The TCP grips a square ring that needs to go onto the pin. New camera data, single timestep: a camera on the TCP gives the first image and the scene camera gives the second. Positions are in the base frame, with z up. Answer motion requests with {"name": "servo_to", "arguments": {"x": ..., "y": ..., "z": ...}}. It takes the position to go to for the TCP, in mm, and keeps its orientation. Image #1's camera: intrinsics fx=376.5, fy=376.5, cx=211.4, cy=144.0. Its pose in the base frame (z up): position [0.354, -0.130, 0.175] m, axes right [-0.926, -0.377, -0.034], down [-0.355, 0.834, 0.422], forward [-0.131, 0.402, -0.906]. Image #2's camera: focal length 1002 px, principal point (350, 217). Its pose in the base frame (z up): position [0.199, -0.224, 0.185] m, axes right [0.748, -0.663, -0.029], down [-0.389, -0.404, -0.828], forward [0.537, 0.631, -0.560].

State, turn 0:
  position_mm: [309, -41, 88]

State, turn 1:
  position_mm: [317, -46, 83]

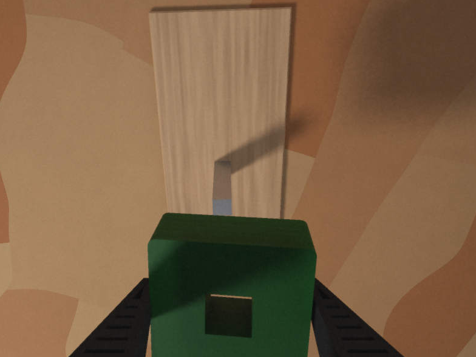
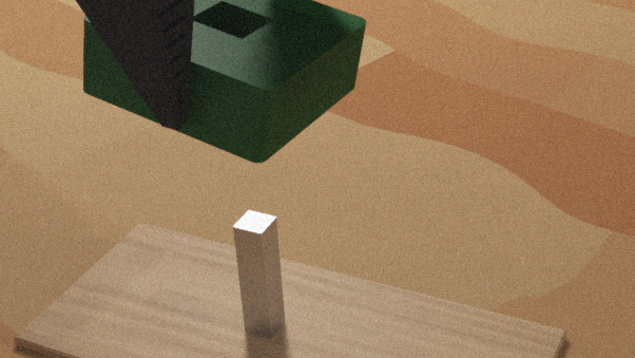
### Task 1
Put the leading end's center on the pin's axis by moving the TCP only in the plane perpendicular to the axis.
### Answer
{"name": "servo_to", "arguments": {"x": 321, "y": -47, "z": 83}}

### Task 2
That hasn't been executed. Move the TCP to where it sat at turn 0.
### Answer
{"name": "servo_to", "arguments": {"x": 309, "y": -41, "z": 88}}

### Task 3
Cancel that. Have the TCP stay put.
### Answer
{"name": "servo_to", "arguments": {"x": 317, "y": -46, "z": 83}}
